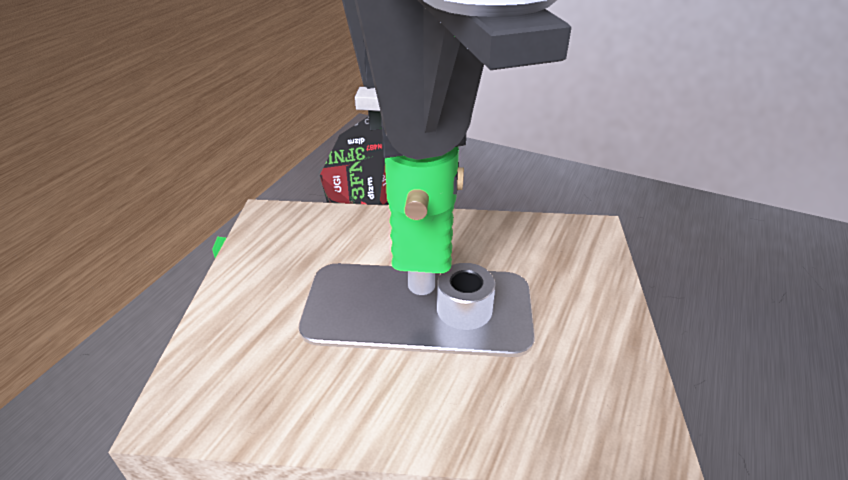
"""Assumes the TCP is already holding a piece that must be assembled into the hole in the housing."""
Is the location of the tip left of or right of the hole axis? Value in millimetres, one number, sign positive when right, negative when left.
-15.9

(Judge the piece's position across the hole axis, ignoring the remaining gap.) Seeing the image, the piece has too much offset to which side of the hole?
The left

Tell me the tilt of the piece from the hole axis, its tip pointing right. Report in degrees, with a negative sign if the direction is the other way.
0

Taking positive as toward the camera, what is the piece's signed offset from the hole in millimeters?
+3.7 mm

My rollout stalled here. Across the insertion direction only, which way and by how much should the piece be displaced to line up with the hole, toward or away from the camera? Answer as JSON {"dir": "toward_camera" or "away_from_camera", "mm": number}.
{"dir": "away_from_camera", "mm": 3.7}

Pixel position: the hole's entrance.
(466, 281)

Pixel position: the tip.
(421, 285)

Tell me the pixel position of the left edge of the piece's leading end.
(408, 285)

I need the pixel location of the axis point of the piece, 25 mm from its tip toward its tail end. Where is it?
(421, 230)

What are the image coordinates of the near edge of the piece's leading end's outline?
(420, 294)

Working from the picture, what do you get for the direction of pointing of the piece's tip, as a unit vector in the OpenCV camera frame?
[0.00, 0.77, 0.64]

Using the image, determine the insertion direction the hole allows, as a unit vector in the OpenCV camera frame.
[0.00, 0.77, 0.64]

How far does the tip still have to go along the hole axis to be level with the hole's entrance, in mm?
0.5 mm

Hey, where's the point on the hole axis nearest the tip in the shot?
(466, 280)

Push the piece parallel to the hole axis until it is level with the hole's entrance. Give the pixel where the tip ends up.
(421, 286)
